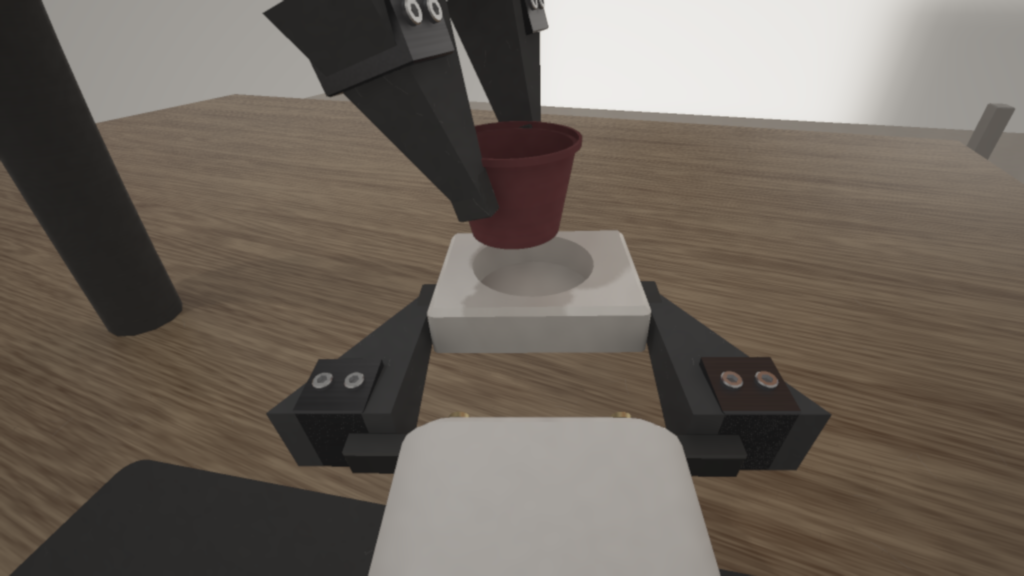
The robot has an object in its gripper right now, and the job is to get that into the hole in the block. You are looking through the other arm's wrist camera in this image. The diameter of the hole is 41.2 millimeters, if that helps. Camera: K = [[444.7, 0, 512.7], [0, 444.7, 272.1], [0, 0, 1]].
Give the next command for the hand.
Move the object 5 mm right. Then push it straight in.

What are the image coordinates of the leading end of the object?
[515, 228]

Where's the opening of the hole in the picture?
[532, 262]

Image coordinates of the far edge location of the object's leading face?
[515, 210]

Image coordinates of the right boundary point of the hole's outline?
[593, 260]

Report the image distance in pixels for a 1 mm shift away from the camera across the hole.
1.5

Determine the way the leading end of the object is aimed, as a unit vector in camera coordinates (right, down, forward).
[0.04, 0.85, 0.53]

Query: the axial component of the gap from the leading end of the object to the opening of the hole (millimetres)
12 mm

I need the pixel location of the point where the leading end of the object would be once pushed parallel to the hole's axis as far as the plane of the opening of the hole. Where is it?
[516, 258]

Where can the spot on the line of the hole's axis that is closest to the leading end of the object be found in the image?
[532, 231]
